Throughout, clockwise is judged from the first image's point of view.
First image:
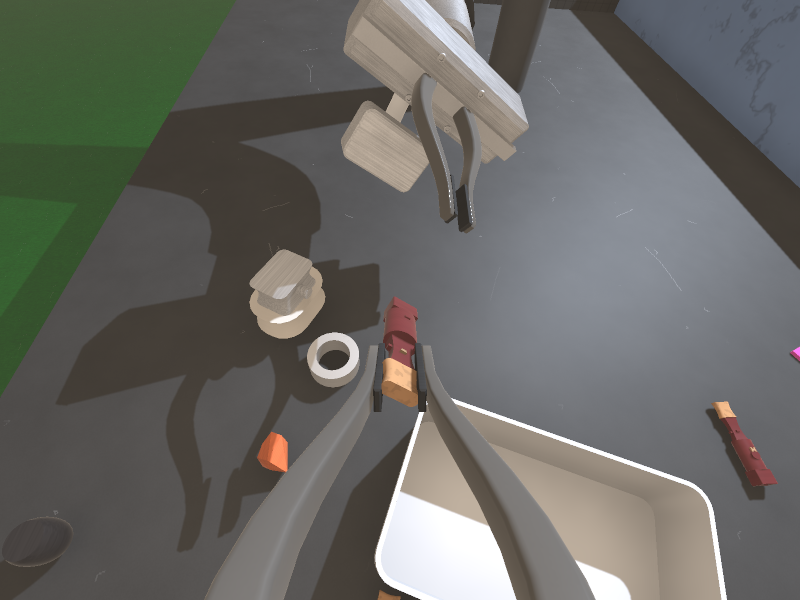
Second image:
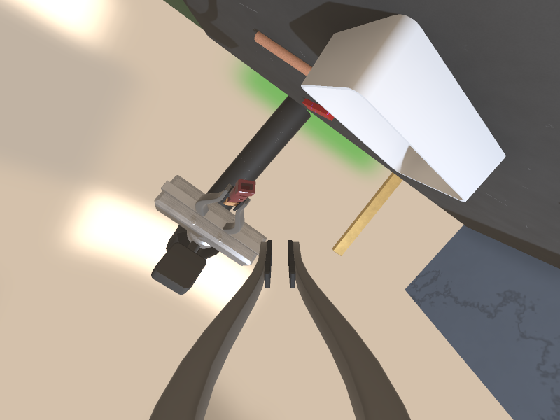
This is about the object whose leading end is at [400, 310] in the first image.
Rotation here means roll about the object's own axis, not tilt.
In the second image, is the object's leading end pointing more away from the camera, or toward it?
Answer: toward
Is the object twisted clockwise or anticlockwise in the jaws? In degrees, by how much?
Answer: clockwise, 31°
